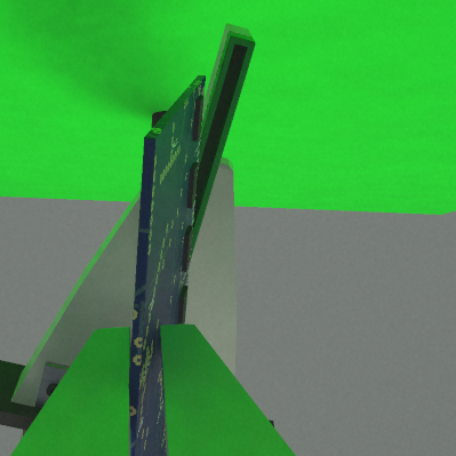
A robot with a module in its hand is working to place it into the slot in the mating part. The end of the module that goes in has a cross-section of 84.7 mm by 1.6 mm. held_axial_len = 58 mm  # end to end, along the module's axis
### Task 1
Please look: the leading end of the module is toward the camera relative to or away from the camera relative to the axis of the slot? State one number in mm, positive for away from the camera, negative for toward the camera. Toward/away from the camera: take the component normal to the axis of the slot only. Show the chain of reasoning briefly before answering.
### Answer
Leading end at (187, 257), slot at (193, 209)
Gap along the axis ≈ 18.3 mm
Pushed straight in, it lands at (187, 224)
Its miss has a component of 15.8 px away from the camera
Scale that way ≈ 3.63 px/mm
Offset = 15.8 / 3.63 = 4.4 mm
=> 4.4
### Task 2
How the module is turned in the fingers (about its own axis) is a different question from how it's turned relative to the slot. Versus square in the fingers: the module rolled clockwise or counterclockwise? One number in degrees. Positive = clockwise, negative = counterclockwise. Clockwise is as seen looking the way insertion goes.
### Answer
5
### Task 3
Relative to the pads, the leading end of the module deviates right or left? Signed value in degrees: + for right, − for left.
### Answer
12
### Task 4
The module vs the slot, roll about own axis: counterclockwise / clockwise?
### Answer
Counterclockwise
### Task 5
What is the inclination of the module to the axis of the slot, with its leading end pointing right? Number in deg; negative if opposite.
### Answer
8
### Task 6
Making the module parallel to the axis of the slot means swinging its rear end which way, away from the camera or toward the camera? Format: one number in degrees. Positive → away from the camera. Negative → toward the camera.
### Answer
3
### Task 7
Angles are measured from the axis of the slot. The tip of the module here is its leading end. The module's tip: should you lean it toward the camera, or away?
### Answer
toward
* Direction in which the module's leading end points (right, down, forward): [0.11, -0.25, 0.96]
